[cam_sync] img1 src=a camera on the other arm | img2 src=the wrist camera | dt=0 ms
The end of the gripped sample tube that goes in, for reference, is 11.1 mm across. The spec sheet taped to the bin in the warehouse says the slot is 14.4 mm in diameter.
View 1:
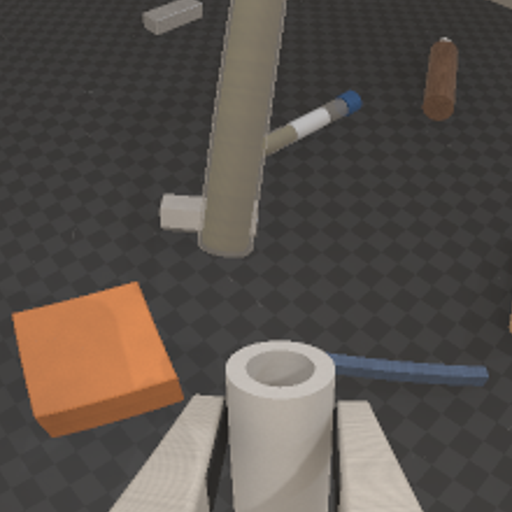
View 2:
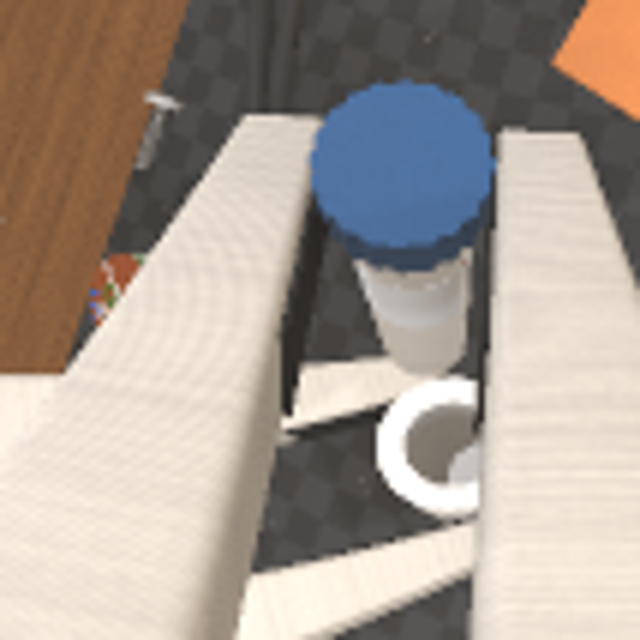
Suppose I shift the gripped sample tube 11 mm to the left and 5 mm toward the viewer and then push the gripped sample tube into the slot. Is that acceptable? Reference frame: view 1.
Not yet. That move goes the wrong way. Swing the gripped sample tube's back end 8° to the left and 5° toward the viewer, pivoting on its tip. Shift the gripped sample tube 11 mm to the right and 5 mm toward the viewer. Then push it straight in.
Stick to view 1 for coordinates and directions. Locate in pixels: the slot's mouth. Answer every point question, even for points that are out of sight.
[280, 367]
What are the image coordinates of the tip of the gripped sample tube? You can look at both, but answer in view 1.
[224, 249]
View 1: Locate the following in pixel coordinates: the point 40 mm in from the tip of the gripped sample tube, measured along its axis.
[250, 53]
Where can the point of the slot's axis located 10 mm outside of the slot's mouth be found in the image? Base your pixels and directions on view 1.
[280, 328]
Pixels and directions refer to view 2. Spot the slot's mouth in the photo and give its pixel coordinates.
[451, 444]
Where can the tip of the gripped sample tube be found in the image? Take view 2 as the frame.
[425, 341]
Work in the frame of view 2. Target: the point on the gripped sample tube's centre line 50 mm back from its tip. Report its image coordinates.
[417, 283]
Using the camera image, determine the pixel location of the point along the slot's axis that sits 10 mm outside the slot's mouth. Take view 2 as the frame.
[441, 435]
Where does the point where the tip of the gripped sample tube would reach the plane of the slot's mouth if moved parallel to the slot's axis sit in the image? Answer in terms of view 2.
[451, 374]
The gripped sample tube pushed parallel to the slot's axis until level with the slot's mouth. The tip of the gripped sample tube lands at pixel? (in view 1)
[227, 356]
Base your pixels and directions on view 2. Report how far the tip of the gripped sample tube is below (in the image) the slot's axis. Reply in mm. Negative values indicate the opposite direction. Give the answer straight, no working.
-12
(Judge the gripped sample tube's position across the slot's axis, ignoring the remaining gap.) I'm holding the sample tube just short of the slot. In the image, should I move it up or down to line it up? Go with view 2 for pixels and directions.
down
